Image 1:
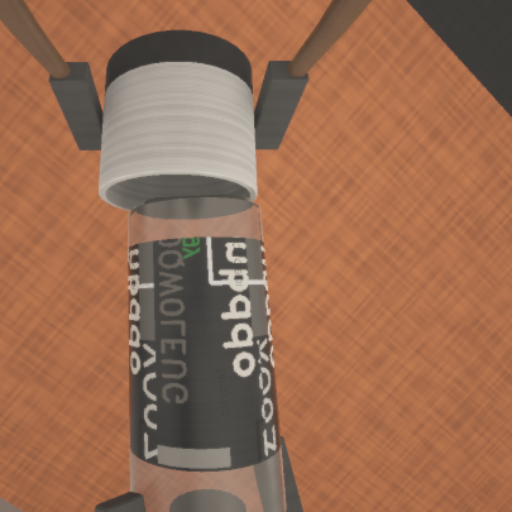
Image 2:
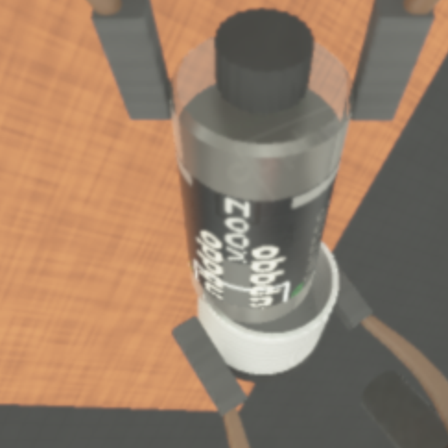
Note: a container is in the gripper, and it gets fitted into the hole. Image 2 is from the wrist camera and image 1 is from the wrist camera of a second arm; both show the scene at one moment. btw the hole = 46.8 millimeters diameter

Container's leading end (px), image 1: (193,208)
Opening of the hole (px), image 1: (177,198)
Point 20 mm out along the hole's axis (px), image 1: (177,259)
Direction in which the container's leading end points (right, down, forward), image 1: [-0.03, -0.97, 0.22]
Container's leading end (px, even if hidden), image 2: (251,268)
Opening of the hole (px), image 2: (269,272)
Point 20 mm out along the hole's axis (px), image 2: (275,243)
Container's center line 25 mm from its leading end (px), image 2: (253,229)
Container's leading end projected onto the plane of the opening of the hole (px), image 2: (251,271)
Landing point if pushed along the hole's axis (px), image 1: (193,201)
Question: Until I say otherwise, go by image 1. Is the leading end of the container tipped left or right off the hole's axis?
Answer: Left
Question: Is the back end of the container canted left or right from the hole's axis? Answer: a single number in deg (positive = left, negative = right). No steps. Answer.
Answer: -2.6
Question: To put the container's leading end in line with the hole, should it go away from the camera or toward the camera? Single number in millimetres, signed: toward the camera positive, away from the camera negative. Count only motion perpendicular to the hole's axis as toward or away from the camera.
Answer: 4.0
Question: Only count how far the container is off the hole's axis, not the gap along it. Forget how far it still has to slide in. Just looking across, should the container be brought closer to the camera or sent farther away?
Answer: closer
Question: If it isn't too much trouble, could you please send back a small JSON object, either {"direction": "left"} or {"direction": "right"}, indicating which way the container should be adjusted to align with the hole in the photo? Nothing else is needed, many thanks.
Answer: {"direction": "left"}
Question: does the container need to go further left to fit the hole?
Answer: yes
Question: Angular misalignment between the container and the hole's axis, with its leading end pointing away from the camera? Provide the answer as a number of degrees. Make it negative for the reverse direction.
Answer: -2.0
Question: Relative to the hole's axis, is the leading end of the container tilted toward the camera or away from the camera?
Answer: Toward
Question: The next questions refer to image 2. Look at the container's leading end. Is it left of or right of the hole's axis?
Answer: Left
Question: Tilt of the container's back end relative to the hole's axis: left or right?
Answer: Left
